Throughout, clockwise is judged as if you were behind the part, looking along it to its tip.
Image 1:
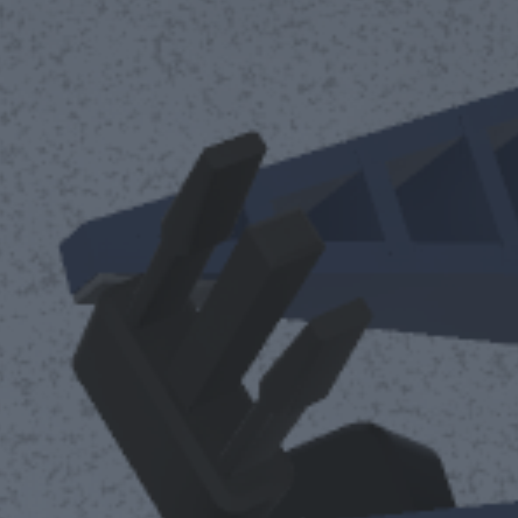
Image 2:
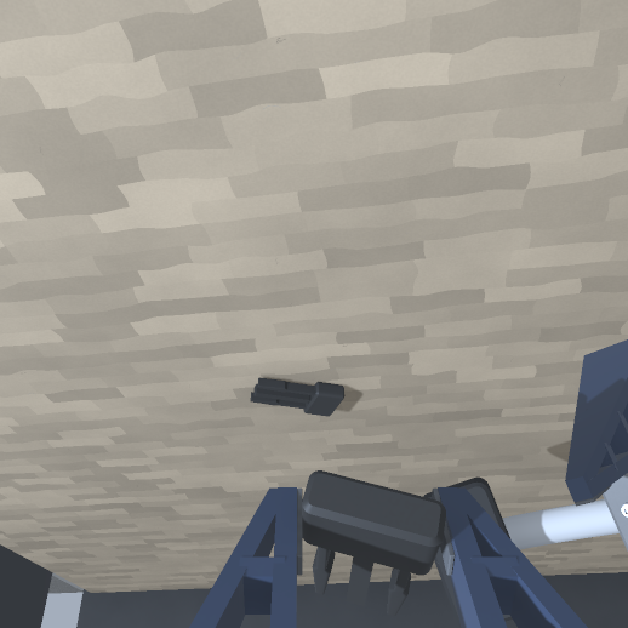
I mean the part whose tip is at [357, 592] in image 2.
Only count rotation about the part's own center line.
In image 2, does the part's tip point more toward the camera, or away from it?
away

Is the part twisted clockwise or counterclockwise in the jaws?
clockwise
